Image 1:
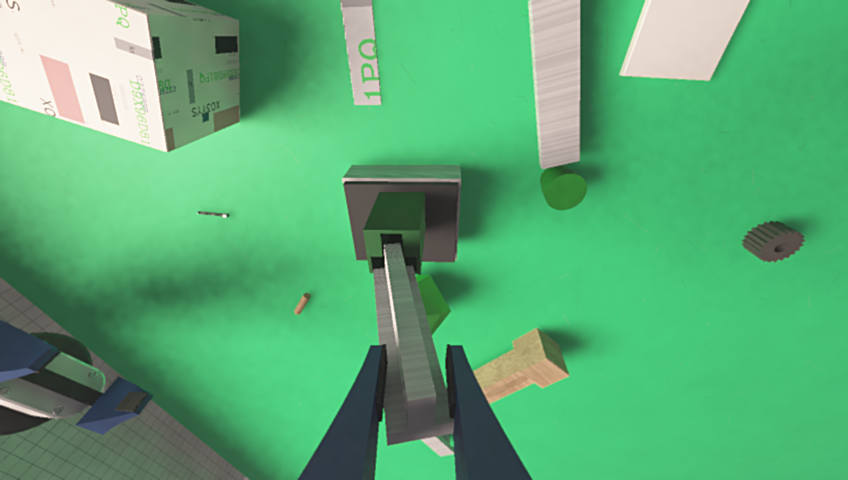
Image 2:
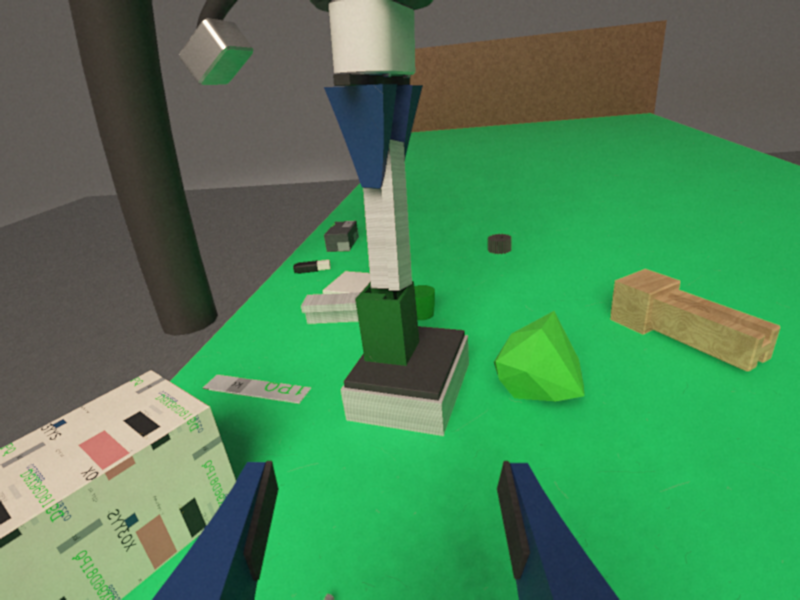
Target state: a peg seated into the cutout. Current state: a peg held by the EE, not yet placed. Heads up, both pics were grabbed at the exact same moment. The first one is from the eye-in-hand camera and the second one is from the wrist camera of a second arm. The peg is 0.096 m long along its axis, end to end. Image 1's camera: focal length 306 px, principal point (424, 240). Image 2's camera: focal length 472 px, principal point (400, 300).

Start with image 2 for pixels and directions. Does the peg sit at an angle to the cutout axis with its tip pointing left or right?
left
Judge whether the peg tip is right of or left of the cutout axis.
right
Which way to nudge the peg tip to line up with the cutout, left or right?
left
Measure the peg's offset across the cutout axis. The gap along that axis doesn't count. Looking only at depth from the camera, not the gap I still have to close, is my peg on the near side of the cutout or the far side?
It's on the near side.
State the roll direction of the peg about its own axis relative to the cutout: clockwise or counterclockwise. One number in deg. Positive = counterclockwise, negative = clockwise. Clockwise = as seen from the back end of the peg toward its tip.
-2
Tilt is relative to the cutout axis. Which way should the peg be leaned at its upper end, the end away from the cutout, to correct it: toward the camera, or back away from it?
Toward the camera
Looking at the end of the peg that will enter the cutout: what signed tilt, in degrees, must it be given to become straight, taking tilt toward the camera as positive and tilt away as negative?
-14°
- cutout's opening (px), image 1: (393, 253)
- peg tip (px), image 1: (392, 261)
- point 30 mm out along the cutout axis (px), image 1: (384, 287)
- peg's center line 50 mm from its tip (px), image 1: (403, 321)
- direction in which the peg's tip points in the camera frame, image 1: [-0.19, -0.50, 0.85]
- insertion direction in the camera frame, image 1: [0.06, -0.56, 0.83]
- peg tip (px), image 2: (389, 286)
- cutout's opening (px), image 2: (385, 289)
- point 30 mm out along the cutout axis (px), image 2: (380, 249)
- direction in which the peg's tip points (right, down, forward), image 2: [0.07, 0.98, 0.21]
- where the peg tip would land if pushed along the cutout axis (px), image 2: (390, 290)
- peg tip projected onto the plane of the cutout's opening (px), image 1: (393, 258)
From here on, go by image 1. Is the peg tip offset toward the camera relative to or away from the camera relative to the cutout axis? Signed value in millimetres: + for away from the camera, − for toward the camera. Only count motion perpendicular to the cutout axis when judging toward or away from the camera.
+3.8
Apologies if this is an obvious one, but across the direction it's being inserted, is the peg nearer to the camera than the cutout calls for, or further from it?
further
